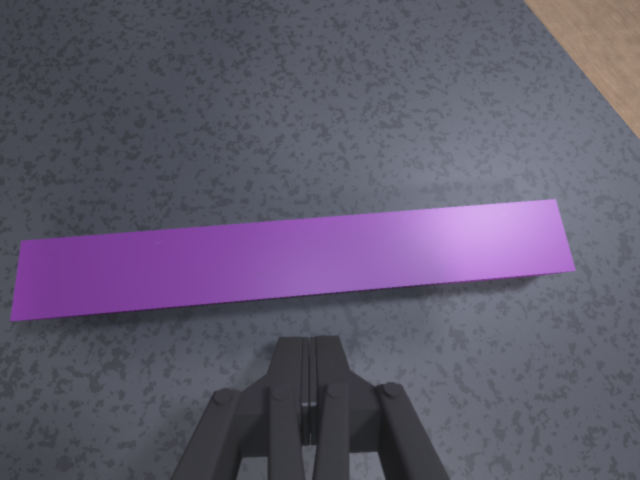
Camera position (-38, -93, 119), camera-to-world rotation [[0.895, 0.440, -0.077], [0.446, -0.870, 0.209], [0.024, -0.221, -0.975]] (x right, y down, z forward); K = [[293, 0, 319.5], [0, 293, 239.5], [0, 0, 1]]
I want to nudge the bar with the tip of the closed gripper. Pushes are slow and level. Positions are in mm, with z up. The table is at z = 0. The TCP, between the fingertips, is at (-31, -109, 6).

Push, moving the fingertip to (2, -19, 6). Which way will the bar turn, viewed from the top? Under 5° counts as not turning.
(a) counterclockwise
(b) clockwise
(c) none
a
